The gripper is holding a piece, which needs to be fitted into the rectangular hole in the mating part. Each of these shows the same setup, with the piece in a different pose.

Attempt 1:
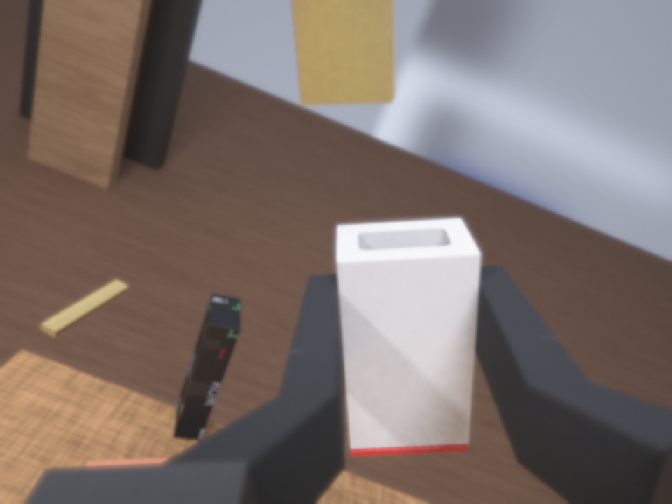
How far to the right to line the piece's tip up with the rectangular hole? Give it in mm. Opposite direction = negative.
7
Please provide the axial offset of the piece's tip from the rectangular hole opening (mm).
20 mm

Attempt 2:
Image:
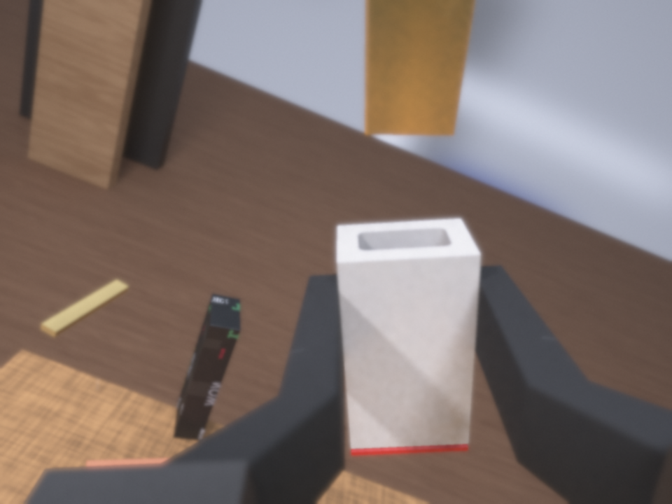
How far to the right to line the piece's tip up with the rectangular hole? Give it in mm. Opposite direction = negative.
-1
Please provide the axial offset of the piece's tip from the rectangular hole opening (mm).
16 mm

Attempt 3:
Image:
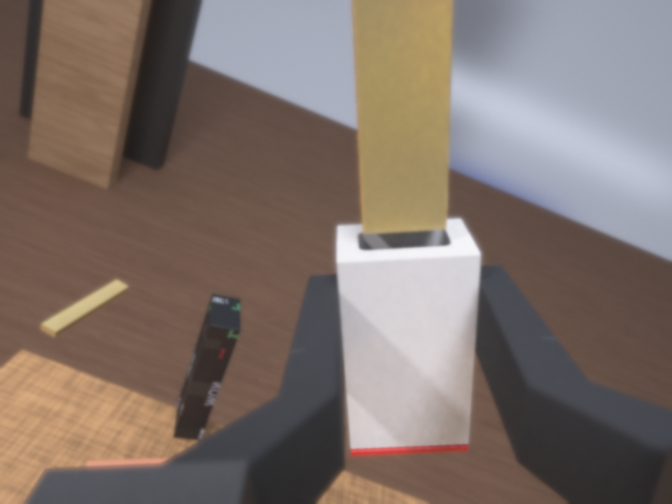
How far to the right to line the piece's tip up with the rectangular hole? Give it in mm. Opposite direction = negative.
0
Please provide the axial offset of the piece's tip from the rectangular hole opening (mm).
2 mm
